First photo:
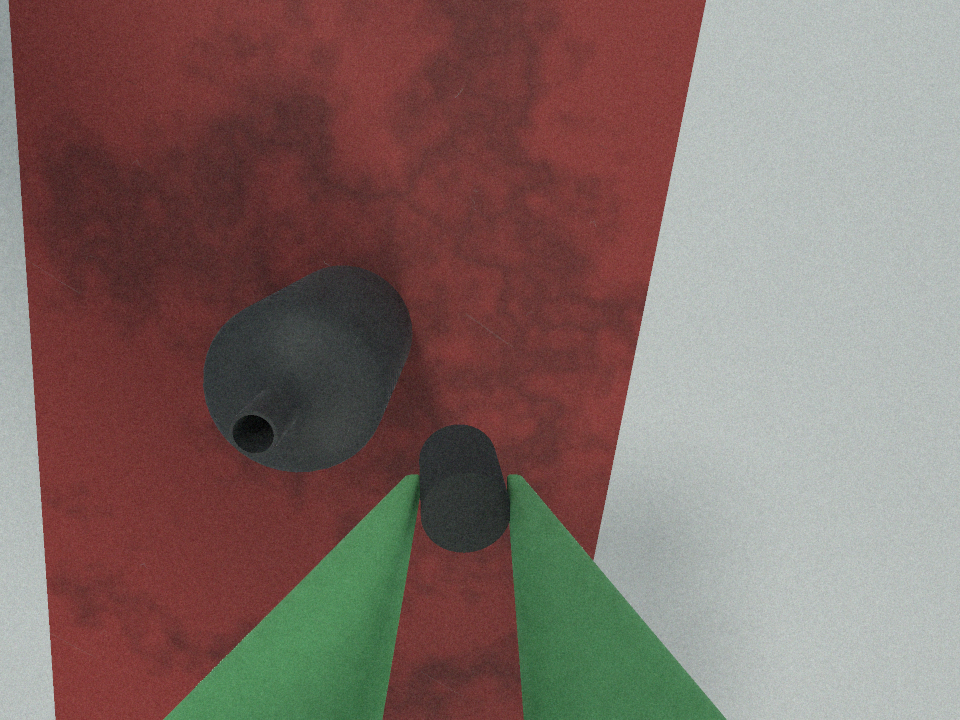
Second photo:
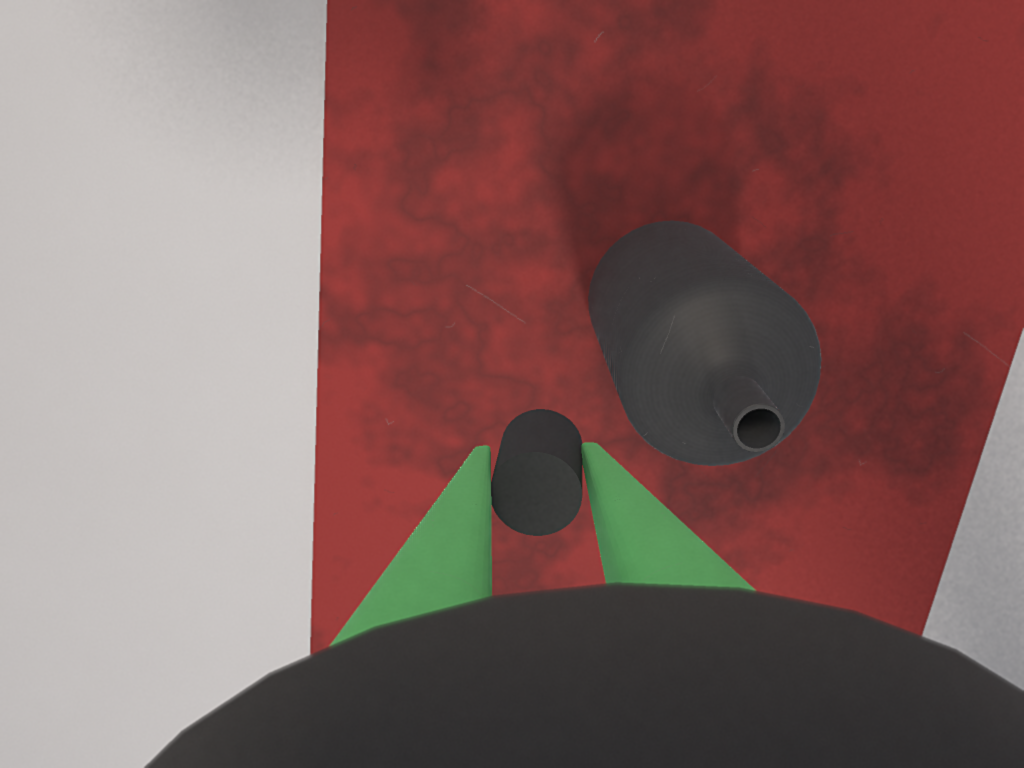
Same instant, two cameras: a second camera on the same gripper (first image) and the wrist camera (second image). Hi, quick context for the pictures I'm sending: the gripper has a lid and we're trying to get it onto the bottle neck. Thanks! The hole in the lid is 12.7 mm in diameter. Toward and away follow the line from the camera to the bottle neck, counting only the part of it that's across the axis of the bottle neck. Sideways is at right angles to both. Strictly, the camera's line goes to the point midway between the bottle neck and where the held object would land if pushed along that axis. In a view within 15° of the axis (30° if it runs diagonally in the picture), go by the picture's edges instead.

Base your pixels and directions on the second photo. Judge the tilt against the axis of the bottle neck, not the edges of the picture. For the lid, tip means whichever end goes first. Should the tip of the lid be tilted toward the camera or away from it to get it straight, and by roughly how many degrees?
Toward the camera, 4.4°
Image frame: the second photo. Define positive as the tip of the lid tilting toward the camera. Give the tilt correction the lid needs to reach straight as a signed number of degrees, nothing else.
4.4
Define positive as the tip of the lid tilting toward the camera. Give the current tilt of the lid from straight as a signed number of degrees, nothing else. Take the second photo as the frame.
-4.4
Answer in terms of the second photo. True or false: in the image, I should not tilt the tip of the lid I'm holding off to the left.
False
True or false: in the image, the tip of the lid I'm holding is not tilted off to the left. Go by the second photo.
True
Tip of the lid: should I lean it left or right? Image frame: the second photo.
Left.
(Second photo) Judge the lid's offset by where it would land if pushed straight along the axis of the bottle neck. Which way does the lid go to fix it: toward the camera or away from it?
Away from the camera, 18.6 mm.
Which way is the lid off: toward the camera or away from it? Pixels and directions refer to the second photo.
Toward the camera, 18.6 mm.
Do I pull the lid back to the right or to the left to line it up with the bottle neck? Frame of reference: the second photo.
right
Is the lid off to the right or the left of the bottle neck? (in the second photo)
It's off to the left.
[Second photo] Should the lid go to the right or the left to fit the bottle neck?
It should go to the right.
